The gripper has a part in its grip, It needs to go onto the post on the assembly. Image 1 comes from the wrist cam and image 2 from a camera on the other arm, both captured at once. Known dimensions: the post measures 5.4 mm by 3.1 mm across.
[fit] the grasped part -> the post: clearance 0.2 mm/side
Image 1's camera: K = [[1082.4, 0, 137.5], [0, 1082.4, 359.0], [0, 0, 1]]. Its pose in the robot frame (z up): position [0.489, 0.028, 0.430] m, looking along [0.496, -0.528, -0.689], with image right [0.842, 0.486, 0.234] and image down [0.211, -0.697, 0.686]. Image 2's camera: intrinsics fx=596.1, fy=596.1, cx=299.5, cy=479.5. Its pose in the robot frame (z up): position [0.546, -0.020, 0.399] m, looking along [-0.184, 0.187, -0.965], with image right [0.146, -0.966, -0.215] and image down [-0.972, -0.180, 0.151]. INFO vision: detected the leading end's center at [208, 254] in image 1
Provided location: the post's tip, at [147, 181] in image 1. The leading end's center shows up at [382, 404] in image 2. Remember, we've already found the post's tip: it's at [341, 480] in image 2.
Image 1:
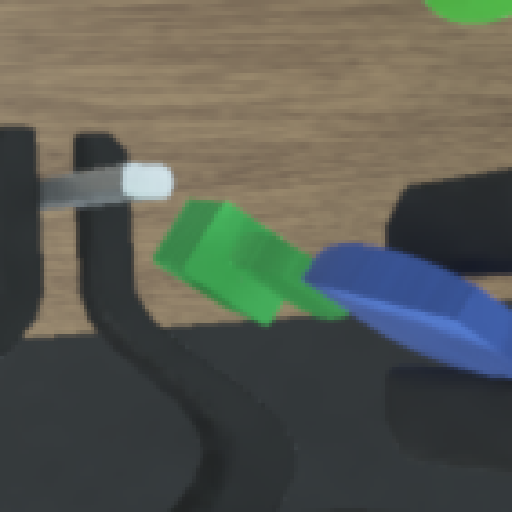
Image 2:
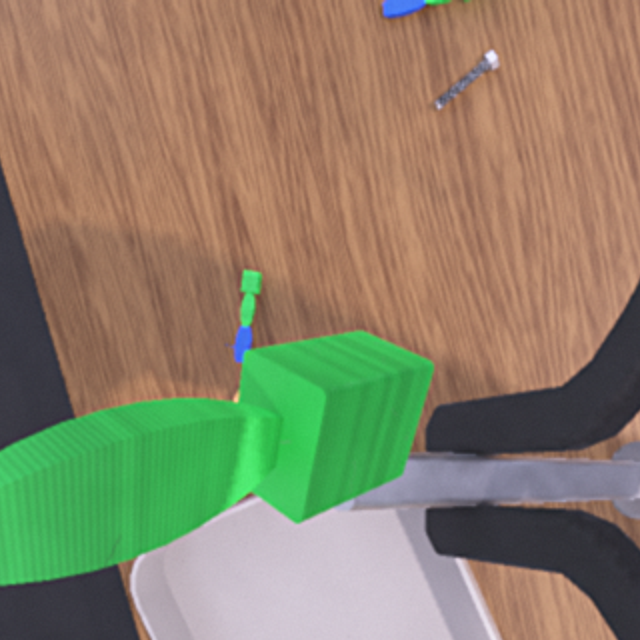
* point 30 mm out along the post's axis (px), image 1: [356, 154]
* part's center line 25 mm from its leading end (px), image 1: [305, 279]
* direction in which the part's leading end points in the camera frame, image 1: [-0.23, -0.17, 0.96]
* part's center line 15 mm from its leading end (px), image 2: [229, 451]
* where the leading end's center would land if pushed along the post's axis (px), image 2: [400, 406]
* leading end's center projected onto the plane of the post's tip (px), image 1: [196, 254]

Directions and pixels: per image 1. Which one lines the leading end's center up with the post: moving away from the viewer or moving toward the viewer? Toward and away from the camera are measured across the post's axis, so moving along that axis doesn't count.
toward

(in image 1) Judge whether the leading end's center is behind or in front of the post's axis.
behind

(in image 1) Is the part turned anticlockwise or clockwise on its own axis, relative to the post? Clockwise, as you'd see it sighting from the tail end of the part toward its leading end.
clockwise

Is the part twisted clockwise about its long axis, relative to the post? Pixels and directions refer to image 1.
yes

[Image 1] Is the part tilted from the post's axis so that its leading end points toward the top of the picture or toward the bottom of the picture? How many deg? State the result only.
3° up

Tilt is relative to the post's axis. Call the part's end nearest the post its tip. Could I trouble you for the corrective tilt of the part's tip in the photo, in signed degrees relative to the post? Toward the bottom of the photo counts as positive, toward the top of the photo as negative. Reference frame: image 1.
+3°

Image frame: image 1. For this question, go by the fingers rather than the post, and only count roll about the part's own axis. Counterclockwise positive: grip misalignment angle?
-31°

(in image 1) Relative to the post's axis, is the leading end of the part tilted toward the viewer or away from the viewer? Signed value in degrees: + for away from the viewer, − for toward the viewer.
16

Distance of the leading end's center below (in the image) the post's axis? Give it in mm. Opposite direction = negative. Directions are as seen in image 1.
7.4

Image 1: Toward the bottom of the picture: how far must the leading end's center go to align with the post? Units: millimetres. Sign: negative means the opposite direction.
-7.4
